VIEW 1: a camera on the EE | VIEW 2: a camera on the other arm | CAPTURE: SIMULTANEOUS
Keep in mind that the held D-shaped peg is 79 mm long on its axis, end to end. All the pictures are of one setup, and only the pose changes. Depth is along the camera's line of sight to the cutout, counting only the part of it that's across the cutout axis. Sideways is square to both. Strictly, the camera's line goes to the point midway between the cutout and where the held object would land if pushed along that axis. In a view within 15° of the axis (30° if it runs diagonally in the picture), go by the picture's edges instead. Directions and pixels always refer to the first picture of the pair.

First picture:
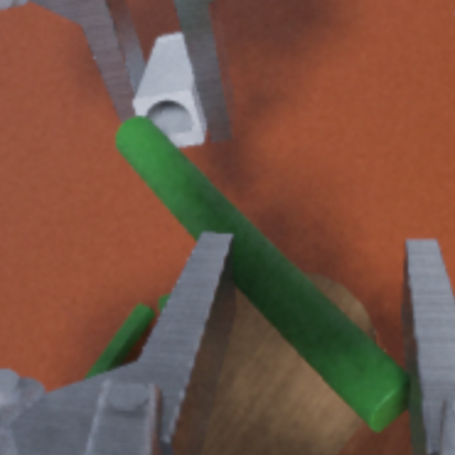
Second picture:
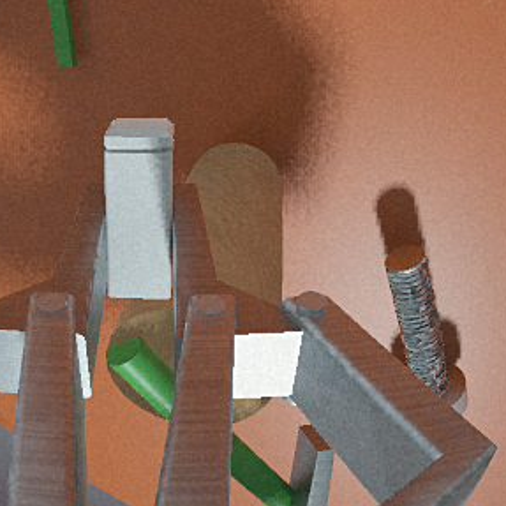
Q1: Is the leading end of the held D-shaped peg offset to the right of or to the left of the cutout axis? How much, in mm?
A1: 5.7 mm left
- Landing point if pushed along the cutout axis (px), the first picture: (146, 103)
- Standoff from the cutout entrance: 13.7 mm

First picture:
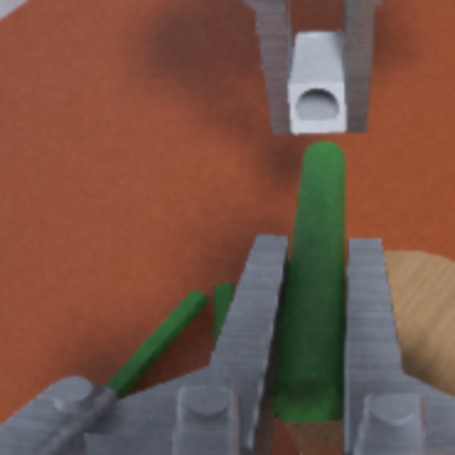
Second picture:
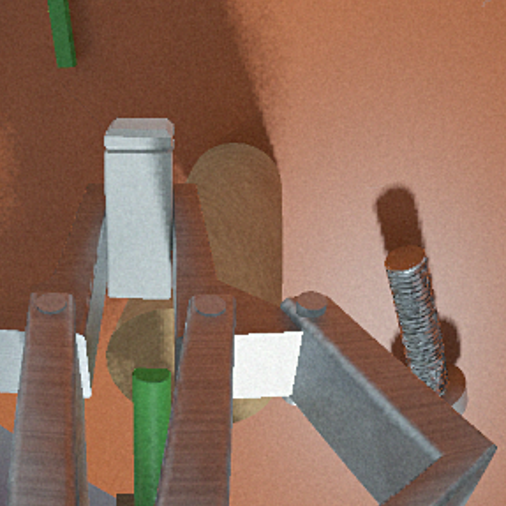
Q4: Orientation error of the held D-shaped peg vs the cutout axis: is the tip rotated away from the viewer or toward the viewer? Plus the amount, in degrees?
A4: 6° away
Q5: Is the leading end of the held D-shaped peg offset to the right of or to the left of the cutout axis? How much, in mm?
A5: 2.1 mm right
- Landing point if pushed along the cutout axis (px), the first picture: (326, 110)
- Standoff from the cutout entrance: 24.2 mm

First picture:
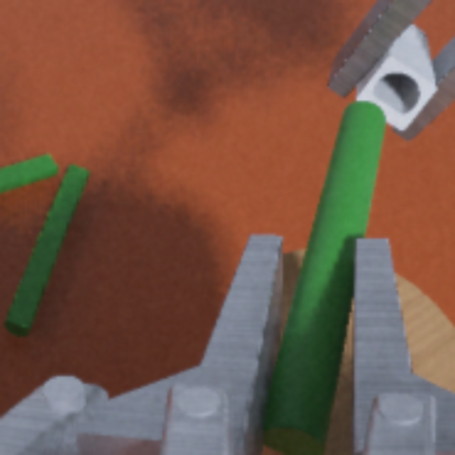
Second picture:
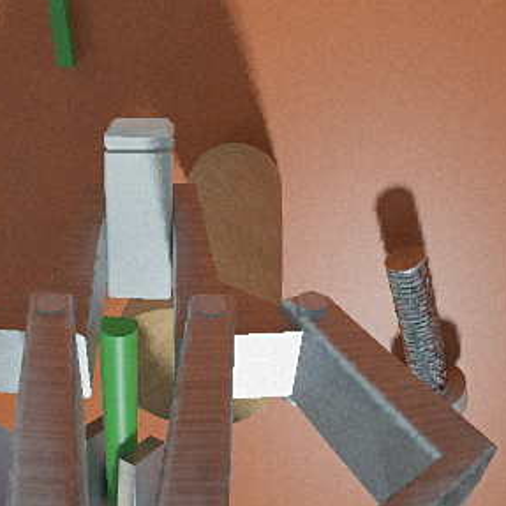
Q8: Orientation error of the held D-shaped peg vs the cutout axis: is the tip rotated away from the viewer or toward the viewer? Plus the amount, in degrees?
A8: 7° toward
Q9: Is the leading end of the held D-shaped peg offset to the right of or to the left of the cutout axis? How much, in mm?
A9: 6.8 mm left
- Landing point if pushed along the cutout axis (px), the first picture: (364, 93)
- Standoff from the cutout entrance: 12.5 mm
